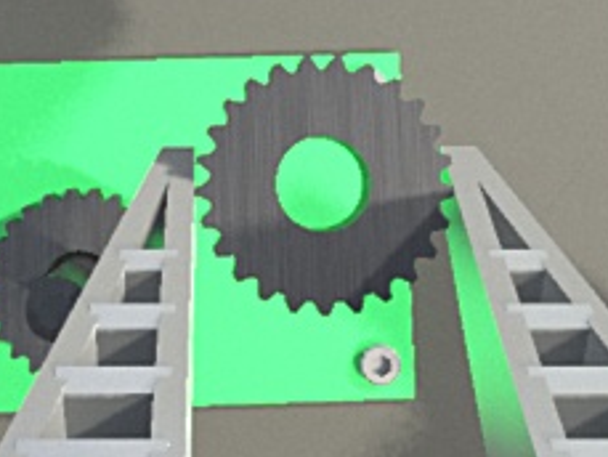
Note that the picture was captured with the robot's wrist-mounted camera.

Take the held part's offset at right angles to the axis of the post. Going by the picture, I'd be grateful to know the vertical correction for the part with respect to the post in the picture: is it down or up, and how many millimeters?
Down, 16.6 mm
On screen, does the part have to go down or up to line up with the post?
Down
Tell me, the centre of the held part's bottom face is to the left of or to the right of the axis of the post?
Right
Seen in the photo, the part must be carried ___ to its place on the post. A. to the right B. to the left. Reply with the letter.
B
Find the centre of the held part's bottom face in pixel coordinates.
(317, 183)
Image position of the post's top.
(55, 311)
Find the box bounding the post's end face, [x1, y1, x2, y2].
[37, 293, 73, 329]
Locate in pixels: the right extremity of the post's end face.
(73, 311)
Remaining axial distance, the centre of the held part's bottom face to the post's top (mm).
Can't tell exactly from nearly end-on: probably 1 to 18 mm. A side view would settle it.
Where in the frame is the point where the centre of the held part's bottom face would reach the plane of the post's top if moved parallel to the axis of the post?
(309, 181)
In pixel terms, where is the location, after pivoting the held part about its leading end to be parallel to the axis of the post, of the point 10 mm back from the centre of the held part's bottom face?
(325, 184)
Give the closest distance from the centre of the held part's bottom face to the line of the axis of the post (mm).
37.0 mm
